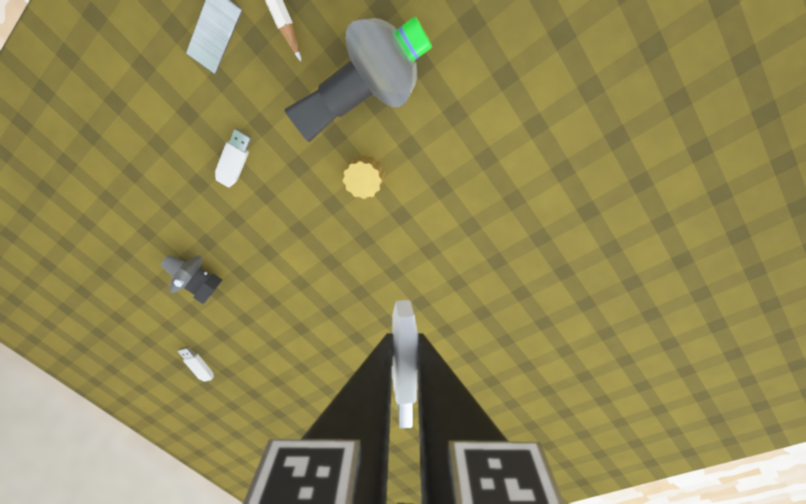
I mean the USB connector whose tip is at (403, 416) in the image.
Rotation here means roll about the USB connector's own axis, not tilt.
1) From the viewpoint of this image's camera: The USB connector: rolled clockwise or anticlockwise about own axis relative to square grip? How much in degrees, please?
7° anticlockwise

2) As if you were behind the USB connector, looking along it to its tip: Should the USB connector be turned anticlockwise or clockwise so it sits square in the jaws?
Clockwise

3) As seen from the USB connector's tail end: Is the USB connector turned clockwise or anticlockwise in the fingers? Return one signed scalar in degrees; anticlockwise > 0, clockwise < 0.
7
